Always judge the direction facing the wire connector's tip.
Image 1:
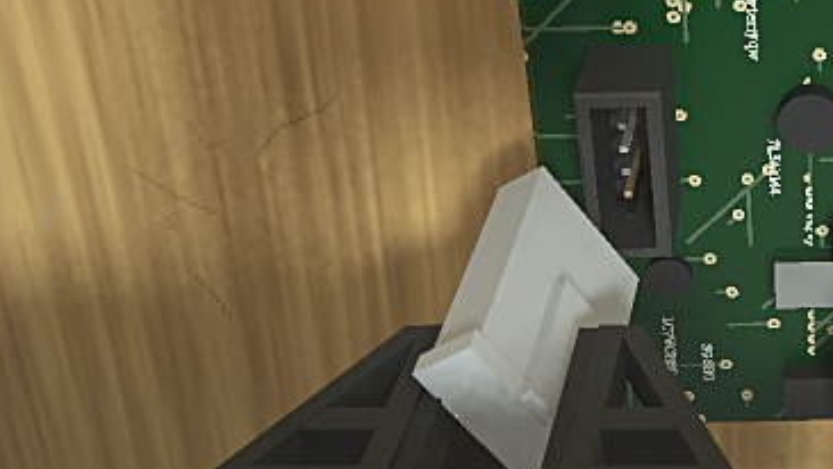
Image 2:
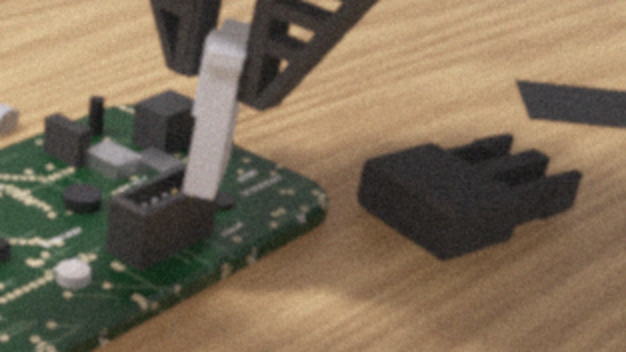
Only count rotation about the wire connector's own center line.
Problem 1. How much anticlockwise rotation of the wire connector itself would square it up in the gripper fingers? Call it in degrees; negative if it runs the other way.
30
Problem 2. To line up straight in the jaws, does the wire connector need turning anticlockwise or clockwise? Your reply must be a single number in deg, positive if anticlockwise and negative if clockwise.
30
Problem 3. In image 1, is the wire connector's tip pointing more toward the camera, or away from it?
Away
